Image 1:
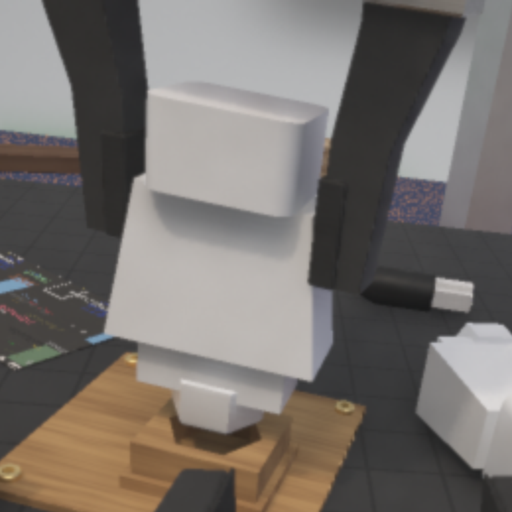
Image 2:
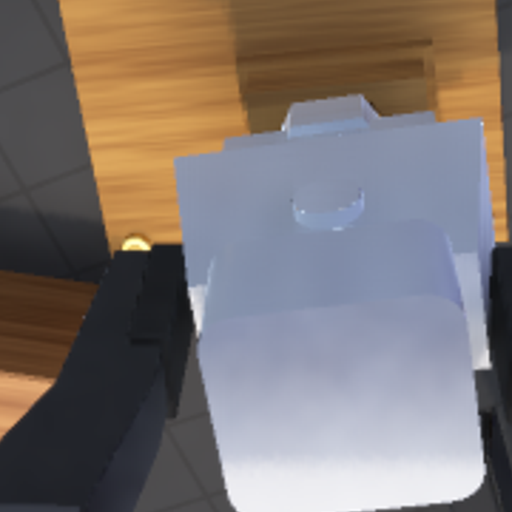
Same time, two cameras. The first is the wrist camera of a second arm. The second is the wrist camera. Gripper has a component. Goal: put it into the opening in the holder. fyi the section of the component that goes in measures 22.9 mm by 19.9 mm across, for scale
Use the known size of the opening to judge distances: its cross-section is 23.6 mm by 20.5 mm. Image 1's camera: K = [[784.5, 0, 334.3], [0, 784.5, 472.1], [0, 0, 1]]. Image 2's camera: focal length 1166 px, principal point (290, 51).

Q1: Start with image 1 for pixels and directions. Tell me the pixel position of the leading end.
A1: (216, 410)

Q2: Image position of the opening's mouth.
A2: (215, 428)

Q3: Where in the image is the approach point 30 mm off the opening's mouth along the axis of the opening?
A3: (220, 311)

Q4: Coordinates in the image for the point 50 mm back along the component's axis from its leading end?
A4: (234, 200)

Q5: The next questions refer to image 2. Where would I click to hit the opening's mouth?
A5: (342, 157)

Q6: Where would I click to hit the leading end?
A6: (334, 149)

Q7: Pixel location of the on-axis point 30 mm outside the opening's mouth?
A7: (342, 252)

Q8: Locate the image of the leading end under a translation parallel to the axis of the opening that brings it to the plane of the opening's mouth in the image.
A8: (334, 141)

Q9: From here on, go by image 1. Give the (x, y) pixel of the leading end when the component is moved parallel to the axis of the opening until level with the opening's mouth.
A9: (216, 421)

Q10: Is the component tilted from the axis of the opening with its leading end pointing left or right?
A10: left

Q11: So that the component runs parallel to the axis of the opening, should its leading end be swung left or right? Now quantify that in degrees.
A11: right, 2°

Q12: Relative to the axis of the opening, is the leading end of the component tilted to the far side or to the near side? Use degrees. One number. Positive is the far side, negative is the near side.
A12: -1

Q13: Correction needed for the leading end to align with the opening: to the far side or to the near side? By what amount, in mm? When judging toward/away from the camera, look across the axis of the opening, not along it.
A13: near side, 3.5 mm

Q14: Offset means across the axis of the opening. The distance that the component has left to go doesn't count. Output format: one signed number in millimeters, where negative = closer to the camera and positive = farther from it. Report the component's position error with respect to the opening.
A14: 3.5

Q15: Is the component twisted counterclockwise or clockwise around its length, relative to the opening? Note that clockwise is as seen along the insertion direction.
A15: counterclockwise

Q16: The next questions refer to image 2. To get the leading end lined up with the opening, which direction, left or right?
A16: right

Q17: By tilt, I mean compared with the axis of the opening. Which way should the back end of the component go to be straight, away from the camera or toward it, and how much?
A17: Away from the camera, 2 degrees.
